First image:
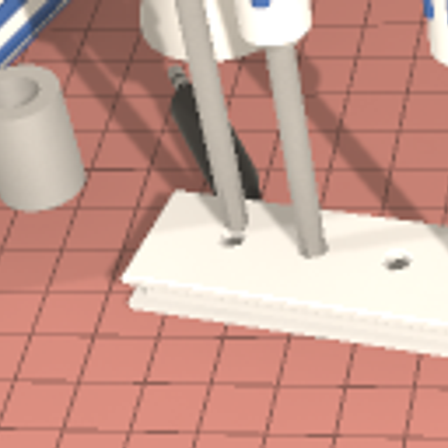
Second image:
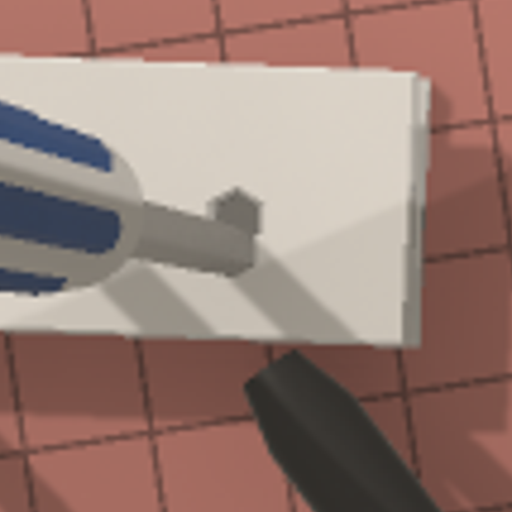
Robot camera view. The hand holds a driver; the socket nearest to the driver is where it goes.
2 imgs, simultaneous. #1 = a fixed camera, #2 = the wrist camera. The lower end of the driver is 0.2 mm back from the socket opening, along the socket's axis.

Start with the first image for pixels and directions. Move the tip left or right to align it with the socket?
Left
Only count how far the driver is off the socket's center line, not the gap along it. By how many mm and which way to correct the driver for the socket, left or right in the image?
1 mm left
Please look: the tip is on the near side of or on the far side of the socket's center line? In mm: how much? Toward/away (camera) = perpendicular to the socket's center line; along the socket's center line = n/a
3 mm to the far side
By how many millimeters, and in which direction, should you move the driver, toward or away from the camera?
3 mm toward the camera
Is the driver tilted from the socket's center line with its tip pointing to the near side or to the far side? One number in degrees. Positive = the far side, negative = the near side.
1
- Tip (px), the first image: [236, 225]
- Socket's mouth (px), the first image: [231, 236]
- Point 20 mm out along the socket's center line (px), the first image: [212, 145]
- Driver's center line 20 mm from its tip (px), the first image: [217, 135]
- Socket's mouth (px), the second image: [235, 219]
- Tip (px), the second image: [234, 252]
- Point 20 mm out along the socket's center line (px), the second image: [179, 205]
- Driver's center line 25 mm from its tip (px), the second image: [161, 234]
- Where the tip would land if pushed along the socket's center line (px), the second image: [235, 252]
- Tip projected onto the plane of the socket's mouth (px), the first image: [237, 226]
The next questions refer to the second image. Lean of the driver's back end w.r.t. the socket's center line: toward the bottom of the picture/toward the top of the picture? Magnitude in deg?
1 deg up
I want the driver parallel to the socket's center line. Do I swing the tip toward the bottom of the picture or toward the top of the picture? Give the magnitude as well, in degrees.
1 deg up
